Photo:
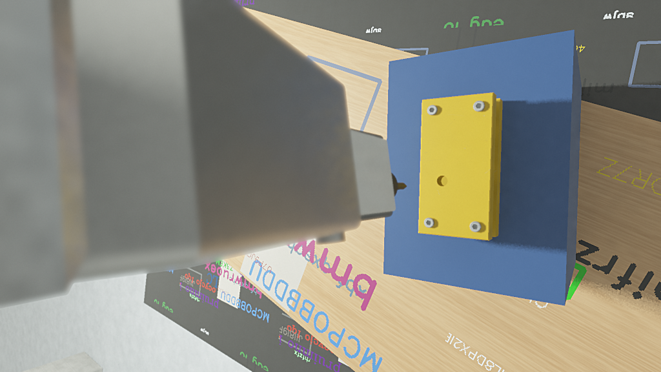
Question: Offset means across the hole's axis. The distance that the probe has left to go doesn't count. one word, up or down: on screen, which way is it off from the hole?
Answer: down
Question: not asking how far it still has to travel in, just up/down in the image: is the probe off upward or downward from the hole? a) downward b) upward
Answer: a
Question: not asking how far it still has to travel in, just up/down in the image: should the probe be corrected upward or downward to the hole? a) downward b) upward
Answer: b
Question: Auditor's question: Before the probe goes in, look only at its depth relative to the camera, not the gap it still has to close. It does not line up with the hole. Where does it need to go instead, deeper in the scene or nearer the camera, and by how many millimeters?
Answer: Nearer the camera, 4.7 mm
